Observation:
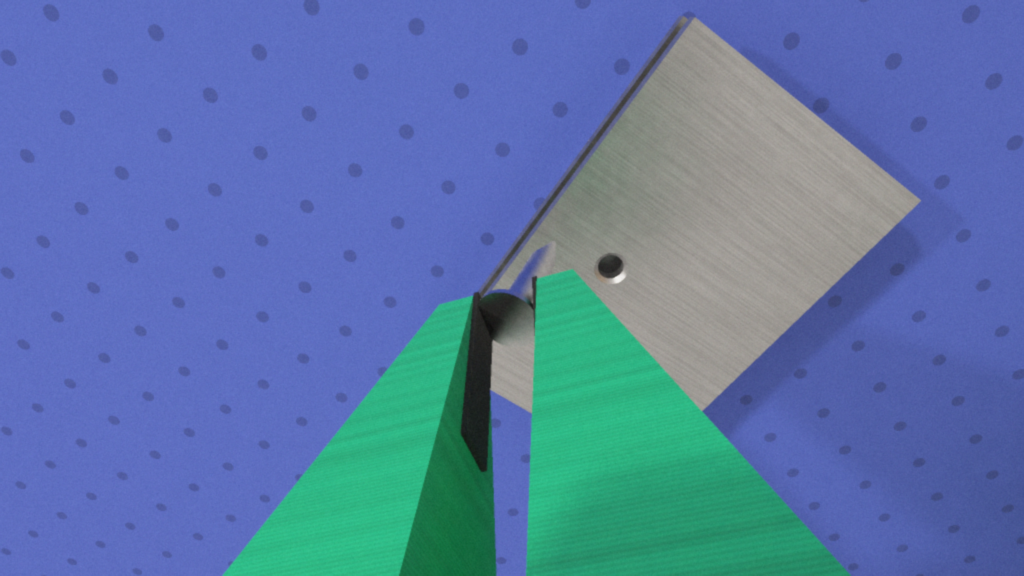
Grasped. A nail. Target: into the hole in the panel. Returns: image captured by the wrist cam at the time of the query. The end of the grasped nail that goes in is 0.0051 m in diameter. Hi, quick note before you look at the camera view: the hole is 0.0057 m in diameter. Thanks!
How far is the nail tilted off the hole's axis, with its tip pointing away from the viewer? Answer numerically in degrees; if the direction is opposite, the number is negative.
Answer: -5
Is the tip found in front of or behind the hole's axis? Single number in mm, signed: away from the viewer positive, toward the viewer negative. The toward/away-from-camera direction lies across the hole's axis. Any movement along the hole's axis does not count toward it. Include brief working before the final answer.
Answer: Tip at (553, 242), hole at (611, 268)
Gap along the axis ≈ 8.7 mm
Pushed straight in, it lands at (552, 227)
Its miss has a component of 51.0 px toward the viewer
Scale that way ≈ 4.28 px/mm
Offset = 51.0 / 4.28 = 11.9 mm
Answer: -11.9
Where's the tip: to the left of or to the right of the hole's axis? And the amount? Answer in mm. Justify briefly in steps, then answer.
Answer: Tip at (553, 242), hole at (611, 268)
Gap along the axis ≈ 8.7 mm
Pushed straight in, it lands at (552, 227)
Its miss has a component of 50.1 px to the left
Scale that way ≈ 4.66 px/mm
Offset = 50.1 / 4.66 = 10.8 mm
Answer: 10.8 mm left
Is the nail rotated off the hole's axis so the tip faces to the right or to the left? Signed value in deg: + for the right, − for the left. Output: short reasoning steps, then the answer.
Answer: Tip at (553, 242)
20 mm back along its center line: (520, 297)
If it were straight, that would be at (556, 285)
The difference has a component of 38.5 px to the left
At about 5.81 px/mm, that's 38.5 / 5.81 = 6.6 mm
Its tail end leans asin(6.6 / 20) = 19° that way, so its tip points to the right
Answer: 19
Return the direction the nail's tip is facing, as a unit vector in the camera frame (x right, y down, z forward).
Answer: [0.34, -0.54, 0.77]
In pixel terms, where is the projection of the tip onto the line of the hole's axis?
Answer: (616, 285)
